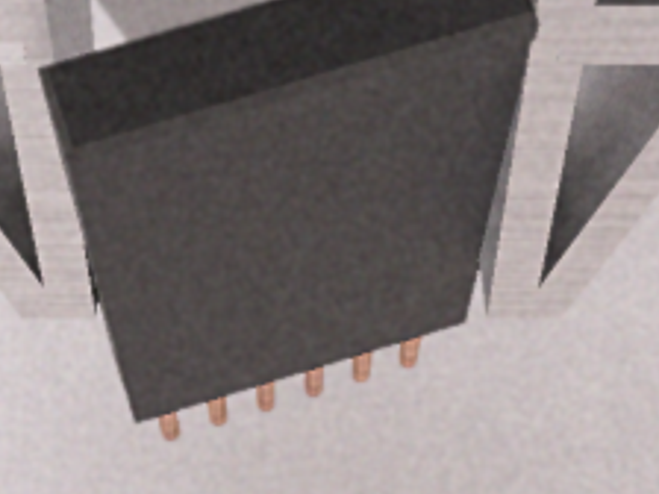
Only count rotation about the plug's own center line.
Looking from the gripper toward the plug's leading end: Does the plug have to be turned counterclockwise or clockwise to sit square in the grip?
clockwise
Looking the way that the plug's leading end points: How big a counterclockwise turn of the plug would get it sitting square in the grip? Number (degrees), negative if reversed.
-18
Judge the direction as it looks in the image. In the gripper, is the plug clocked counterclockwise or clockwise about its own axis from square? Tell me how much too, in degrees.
18 deg counterclockwise
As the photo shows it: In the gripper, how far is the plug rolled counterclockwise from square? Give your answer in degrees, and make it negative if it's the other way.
18
